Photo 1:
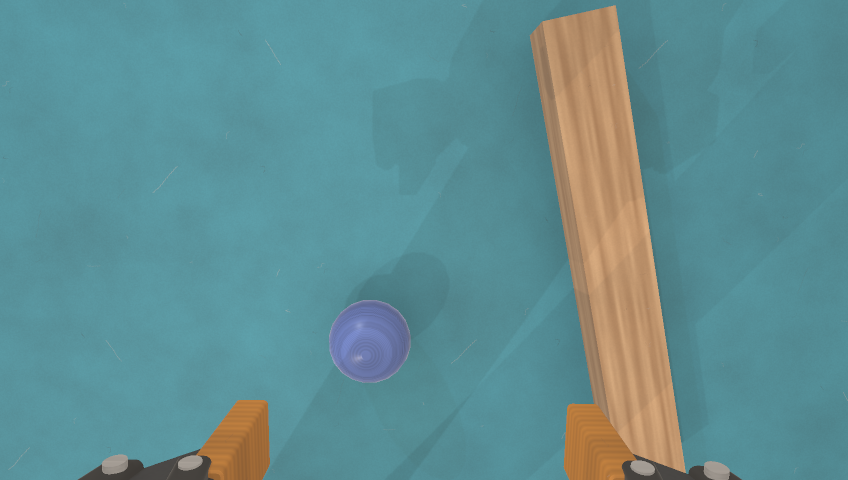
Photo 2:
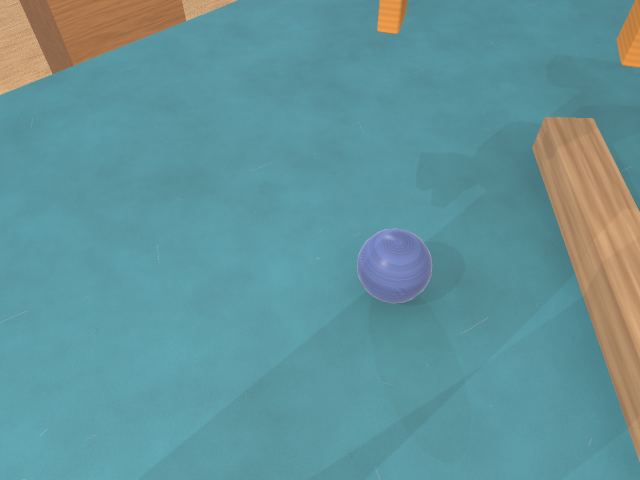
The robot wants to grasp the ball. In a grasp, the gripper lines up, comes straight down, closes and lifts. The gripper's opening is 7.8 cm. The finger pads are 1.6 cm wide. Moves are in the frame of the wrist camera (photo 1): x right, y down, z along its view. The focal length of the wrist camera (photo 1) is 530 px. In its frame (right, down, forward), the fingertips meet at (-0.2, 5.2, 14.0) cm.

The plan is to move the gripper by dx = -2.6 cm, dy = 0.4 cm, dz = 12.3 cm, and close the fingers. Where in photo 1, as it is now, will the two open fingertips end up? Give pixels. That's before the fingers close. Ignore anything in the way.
(289, 350) and (447, 352)

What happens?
It's held firmly, and lifts cleanly.

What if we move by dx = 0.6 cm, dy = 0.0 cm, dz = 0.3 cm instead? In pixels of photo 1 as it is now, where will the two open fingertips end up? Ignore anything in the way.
(296, 429) and (585, 432)

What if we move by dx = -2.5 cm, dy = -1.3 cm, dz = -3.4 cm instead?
(94, 432) and (485, 436)

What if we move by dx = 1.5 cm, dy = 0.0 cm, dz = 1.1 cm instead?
(333, 419) and (607, 422)

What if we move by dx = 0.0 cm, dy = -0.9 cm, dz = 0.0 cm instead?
(269, 397) and (564, 401)

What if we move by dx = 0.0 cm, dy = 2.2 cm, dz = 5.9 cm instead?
(315, 435) and (523, 437)

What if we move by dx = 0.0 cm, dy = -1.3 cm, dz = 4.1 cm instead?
(304, 352) and (533, 355)

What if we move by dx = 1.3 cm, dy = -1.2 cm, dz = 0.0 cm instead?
(317, 386) and (613, 390)
